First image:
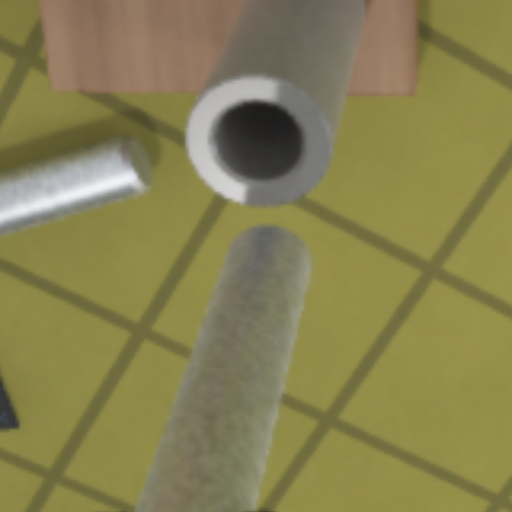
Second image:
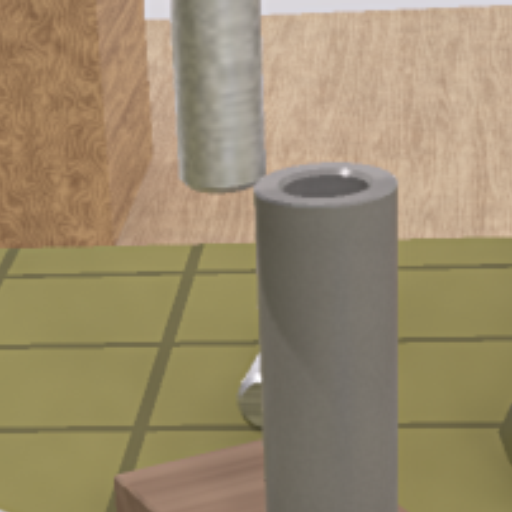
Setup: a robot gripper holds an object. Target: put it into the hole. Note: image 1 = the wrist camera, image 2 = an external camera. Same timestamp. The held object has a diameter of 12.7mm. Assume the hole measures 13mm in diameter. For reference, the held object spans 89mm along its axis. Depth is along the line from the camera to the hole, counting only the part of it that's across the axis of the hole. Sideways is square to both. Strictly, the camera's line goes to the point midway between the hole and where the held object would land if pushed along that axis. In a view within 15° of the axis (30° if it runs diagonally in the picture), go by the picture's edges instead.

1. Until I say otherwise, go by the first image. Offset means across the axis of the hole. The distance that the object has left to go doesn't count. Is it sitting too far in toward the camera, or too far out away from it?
Too far out away from it

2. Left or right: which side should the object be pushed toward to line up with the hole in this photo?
left

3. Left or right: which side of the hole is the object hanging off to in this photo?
right
